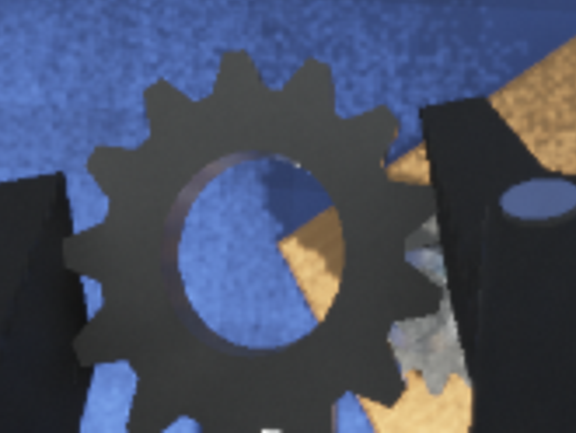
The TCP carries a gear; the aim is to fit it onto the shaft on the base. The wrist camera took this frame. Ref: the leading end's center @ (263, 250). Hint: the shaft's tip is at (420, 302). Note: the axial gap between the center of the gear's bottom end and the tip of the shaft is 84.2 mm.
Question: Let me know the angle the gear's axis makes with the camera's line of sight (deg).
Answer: 5
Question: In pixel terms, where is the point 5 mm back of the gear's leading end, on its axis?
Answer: (257, 250)
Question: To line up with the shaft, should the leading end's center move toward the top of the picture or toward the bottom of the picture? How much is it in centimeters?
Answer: 0.78 cm down
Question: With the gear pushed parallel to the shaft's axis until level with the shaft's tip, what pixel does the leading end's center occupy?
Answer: (397, 235)
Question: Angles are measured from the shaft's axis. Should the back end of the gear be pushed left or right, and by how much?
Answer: Left, 7°
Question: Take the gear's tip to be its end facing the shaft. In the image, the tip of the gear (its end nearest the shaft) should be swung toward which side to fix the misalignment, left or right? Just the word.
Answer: right
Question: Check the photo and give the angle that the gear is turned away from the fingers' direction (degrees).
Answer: 27
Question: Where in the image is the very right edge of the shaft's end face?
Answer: (451, 302)
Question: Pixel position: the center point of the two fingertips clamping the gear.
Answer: (258, 236)
